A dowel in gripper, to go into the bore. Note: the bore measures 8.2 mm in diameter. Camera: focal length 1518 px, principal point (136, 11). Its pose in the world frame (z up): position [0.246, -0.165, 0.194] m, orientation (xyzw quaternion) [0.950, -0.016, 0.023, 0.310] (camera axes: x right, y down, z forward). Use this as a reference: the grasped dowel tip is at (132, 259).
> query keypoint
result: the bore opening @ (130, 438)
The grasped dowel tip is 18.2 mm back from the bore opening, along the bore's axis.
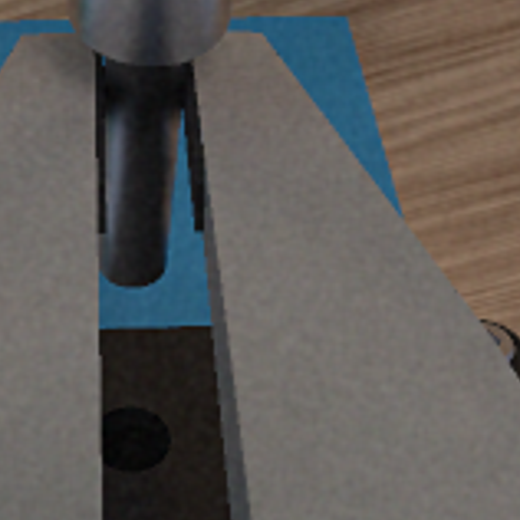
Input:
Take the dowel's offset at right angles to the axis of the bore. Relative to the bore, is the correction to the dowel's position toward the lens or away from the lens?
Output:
Toward the lens

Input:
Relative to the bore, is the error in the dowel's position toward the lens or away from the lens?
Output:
Away from the lens

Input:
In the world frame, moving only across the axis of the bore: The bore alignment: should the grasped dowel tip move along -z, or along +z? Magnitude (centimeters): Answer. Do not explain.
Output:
+z, 0.7 cm

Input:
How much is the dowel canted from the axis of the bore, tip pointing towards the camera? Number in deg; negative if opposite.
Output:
-7.2

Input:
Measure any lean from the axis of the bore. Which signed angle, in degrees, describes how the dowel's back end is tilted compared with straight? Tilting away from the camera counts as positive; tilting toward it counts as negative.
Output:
-7.2°

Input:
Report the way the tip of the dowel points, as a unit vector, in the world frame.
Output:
[-0.05, -0.99, -0.13]

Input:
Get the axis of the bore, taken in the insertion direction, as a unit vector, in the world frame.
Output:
[-0.04, -1.00, 0.00]
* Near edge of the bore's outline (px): (129, 472)
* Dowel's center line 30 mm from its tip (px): (146, 43)
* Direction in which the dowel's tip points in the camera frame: [-0.04, 0.73, 0.68]
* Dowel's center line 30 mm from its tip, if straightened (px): (139, 14)
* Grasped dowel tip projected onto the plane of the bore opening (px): (128, 381)
